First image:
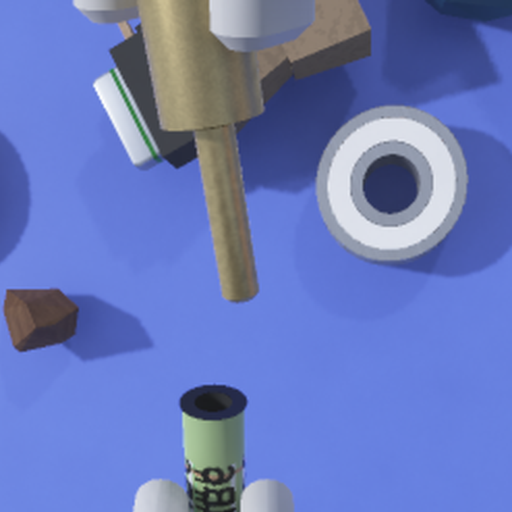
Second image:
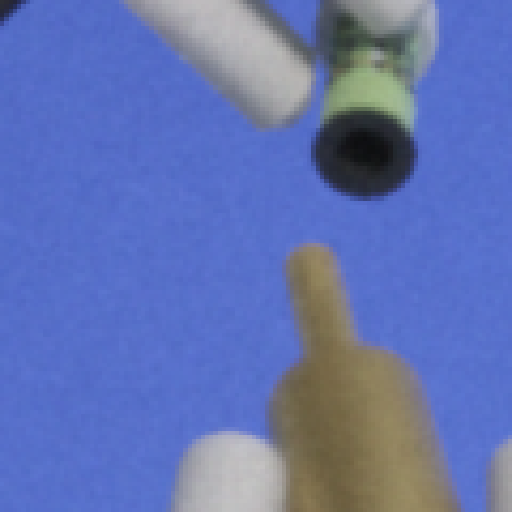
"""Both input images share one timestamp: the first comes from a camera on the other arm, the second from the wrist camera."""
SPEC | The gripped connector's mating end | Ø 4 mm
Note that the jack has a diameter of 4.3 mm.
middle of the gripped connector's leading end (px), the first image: [241, 298]
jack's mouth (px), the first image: [213, 402]
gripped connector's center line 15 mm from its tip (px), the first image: [217, 151]
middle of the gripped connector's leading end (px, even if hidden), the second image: [310, 264]
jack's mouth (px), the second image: [364, 153]
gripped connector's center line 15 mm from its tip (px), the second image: [339, 384]
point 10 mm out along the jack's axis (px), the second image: [358, 221]
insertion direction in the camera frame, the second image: [-0.01, -0.58, 0.81]
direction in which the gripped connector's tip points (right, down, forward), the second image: [-0.20, -0.56, 0.80]
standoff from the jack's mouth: 13.3 mm
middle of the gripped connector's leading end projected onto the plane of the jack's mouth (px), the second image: [321, 170]
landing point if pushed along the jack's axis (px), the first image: [242, 407]
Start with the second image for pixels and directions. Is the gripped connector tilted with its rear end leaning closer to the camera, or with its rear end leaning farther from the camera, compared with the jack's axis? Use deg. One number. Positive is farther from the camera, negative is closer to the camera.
-2
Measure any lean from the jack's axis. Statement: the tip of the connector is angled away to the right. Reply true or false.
false
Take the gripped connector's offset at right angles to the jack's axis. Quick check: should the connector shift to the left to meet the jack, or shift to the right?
It should shift to the right.
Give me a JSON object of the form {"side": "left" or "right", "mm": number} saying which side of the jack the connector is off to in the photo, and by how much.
{"side": "left", "mm": 3.0}
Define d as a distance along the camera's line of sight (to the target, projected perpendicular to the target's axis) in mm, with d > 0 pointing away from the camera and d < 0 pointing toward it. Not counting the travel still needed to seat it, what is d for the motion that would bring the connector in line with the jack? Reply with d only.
-1.8
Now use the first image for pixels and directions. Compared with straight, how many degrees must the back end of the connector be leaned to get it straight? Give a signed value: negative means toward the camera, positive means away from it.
-7°
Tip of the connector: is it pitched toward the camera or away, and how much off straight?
Toward, 7°
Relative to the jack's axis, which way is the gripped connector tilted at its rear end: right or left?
left
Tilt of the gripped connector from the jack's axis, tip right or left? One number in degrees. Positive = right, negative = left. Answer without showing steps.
8
